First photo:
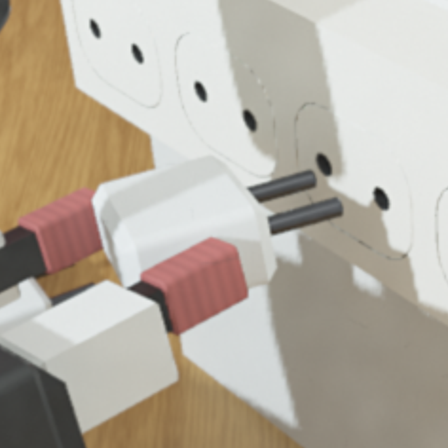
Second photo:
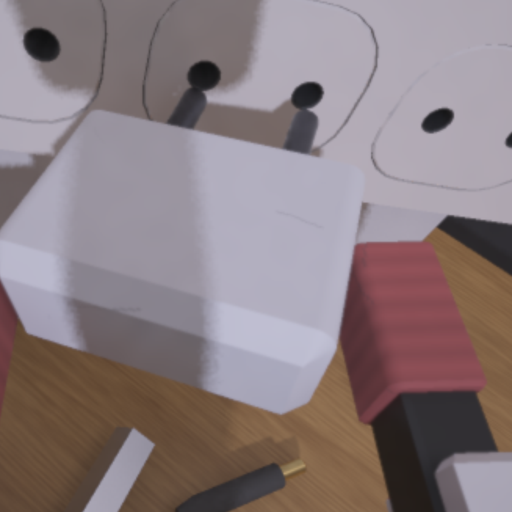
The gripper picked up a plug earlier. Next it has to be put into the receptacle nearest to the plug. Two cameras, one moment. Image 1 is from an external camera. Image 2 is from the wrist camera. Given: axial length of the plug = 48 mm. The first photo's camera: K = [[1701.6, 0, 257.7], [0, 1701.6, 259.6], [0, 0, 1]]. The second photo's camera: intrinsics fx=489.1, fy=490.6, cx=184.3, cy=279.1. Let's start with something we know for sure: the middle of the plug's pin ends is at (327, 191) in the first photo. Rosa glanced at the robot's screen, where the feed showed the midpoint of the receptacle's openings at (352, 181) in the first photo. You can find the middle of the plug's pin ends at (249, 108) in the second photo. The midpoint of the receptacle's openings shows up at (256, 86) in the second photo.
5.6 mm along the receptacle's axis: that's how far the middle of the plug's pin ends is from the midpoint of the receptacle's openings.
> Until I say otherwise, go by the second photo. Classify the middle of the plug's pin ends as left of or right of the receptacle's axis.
Left
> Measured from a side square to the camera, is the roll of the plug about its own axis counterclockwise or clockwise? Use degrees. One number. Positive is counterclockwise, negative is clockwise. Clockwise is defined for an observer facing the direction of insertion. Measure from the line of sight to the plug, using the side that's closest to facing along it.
14
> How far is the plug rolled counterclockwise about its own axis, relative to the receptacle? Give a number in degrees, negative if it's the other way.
13
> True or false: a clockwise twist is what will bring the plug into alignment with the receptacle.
True
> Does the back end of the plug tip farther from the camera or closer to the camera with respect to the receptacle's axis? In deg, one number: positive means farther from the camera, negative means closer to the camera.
-8
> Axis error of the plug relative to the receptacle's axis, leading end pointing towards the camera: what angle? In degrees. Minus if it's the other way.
-8
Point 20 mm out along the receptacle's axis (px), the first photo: (279, 219)
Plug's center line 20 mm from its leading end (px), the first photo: (238, 216)
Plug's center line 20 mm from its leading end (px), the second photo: (215, 186)
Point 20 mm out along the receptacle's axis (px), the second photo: (272, 166)
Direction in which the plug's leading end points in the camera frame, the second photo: [0.32, -0.76, 0.57]
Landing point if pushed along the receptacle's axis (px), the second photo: (246, 88)
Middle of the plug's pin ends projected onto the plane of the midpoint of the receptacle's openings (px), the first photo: (347, 181)
